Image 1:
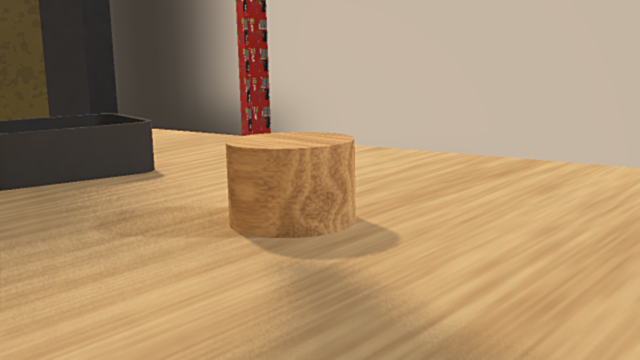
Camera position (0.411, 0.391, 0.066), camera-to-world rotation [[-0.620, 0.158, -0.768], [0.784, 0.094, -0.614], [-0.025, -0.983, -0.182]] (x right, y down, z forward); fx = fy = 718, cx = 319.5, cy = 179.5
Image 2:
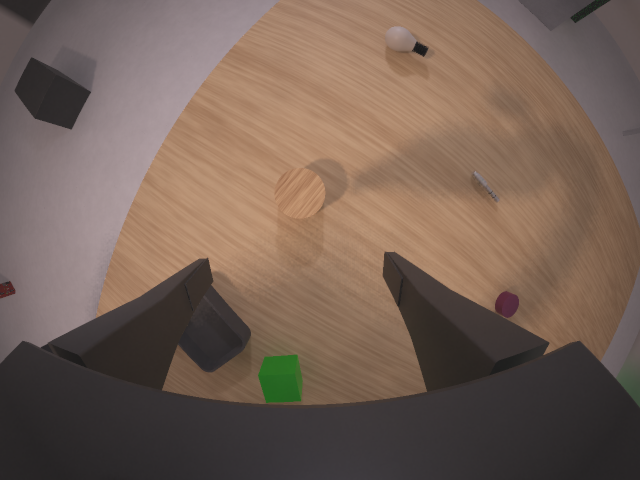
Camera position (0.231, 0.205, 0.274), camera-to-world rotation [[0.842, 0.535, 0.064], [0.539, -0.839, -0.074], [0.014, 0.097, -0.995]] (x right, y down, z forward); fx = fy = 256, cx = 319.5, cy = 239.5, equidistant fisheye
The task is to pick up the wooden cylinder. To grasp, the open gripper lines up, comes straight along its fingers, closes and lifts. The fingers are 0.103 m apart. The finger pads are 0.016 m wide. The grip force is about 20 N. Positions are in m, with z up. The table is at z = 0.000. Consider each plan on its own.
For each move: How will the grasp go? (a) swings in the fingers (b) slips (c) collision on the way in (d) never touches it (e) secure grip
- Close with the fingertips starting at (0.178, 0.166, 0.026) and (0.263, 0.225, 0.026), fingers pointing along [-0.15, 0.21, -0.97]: b
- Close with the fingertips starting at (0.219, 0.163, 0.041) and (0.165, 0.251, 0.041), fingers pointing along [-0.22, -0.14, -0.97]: d
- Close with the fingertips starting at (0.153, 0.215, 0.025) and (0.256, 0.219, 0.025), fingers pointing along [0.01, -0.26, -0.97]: e
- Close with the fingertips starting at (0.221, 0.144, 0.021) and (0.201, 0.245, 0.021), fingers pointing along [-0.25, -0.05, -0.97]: e
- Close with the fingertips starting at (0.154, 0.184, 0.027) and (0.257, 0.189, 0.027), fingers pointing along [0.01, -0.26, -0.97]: b
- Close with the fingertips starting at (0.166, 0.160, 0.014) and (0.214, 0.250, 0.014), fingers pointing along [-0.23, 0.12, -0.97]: e
